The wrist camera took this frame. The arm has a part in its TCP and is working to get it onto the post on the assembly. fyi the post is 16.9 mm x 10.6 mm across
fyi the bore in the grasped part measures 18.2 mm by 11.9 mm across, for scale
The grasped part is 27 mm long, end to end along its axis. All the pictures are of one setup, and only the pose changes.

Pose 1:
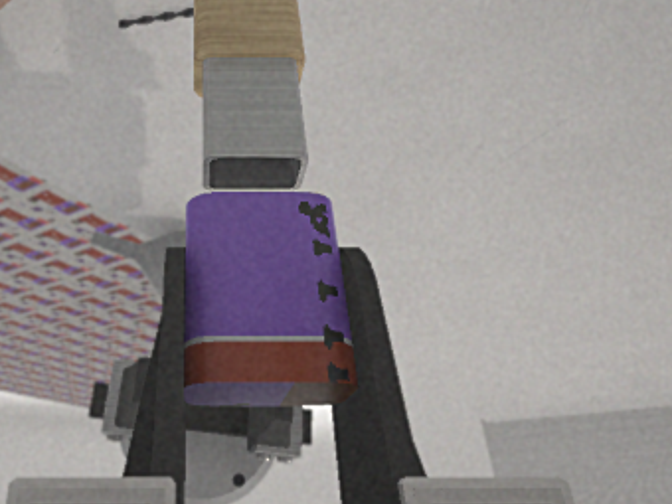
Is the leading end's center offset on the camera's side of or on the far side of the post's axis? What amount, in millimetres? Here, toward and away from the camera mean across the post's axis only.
0.0 mm
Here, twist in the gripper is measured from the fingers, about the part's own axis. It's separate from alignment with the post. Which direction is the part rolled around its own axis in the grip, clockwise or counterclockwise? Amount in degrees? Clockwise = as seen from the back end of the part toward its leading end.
0°
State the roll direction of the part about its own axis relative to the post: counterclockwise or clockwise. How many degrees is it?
0°

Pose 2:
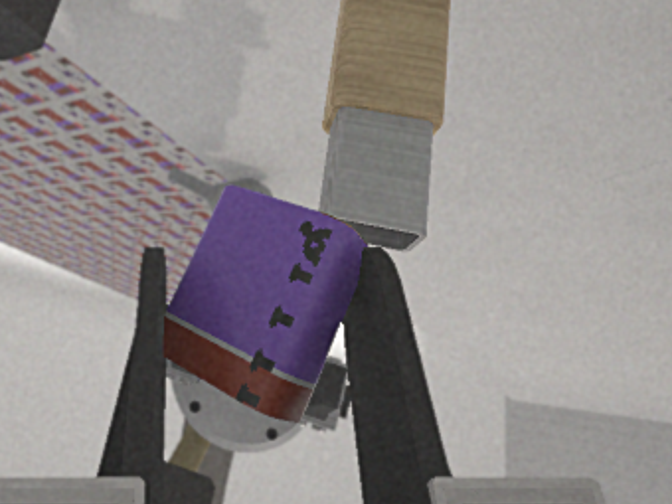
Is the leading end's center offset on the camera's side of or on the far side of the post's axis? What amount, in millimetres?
12.8 mm to the camera's side
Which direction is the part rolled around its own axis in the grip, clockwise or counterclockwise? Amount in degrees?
33° counterclockwise
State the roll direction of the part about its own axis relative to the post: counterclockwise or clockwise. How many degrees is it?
29° counterclockwise

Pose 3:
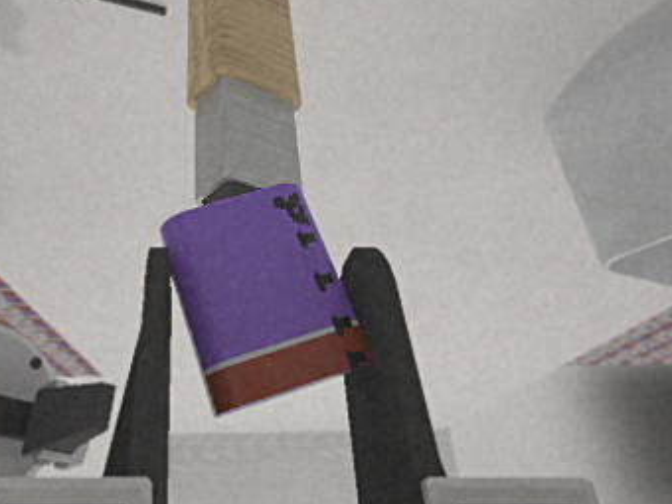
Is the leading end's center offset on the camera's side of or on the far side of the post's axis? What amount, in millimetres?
6.1 mm to the camera's side
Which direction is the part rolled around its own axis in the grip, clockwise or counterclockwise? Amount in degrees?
1° clockwise
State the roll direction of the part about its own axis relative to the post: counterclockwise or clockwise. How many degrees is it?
31° counterclockwise

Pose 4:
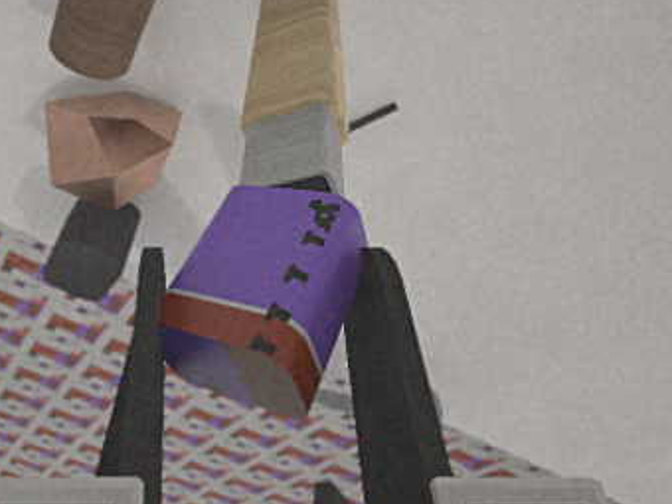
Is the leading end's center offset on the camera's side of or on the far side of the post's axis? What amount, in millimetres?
3.4 mm to the camera's side
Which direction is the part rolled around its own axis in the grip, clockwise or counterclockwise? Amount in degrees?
23° counterclockwise
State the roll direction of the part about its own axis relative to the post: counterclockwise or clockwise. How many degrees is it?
6° clockwise

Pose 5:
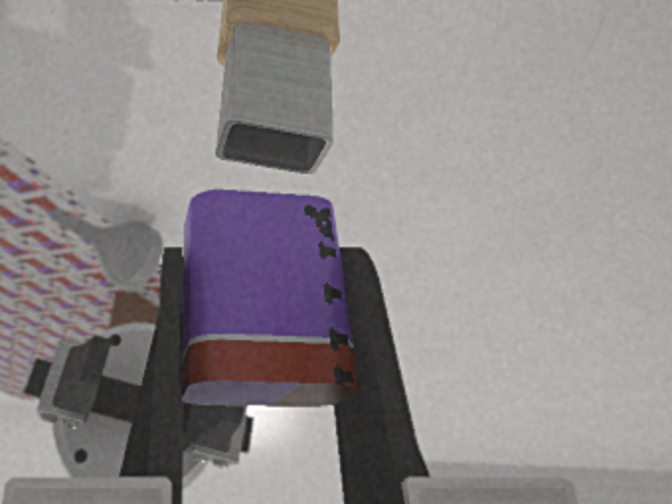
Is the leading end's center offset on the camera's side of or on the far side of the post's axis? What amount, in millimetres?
6.5 mm to the far side
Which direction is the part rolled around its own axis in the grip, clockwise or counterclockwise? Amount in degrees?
8° clockwise
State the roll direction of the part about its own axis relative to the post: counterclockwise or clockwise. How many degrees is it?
1° counterclockwise

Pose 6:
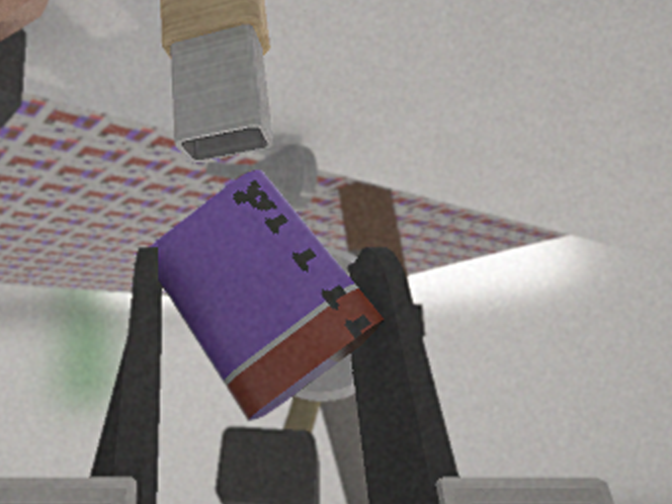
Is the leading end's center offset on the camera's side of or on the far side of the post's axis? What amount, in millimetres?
9.8 mm to the camera's side
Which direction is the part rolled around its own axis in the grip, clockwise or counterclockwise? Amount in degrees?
21° counterclockwise
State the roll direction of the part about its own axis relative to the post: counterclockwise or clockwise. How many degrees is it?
1° clockwise

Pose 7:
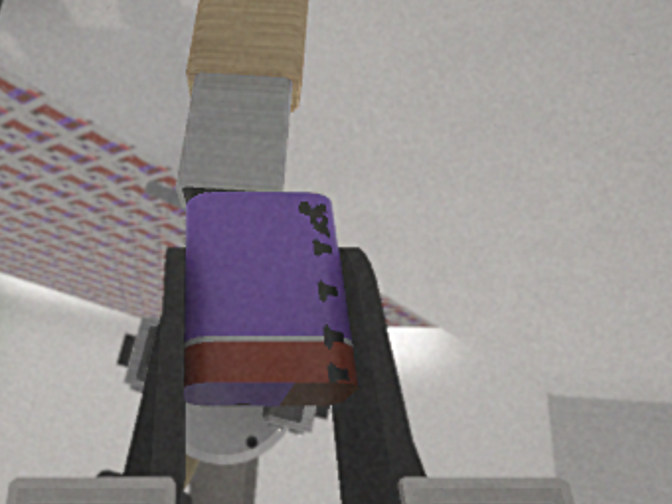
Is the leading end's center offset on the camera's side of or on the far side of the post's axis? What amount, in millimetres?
0.9 mm to the camera's side
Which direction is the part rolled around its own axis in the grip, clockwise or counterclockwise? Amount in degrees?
0°
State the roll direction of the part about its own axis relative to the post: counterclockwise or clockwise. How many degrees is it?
5° clockwise

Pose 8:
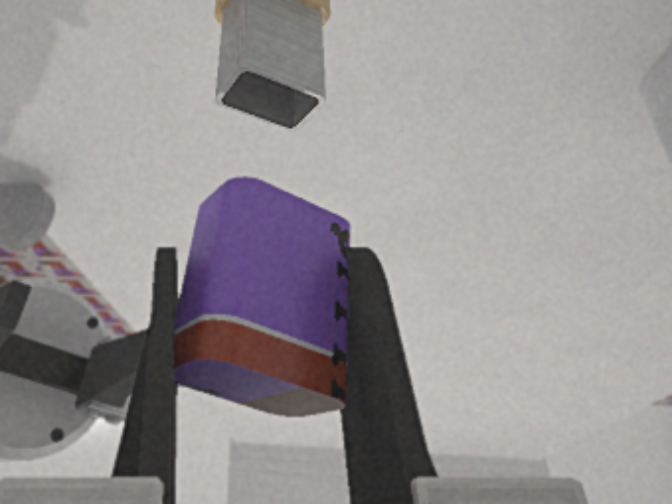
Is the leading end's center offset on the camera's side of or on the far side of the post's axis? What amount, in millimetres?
5.3 mm to the far side
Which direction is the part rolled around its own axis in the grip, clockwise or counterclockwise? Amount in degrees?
27° clockwise
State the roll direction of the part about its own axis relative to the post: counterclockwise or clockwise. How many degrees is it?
2° clockwise
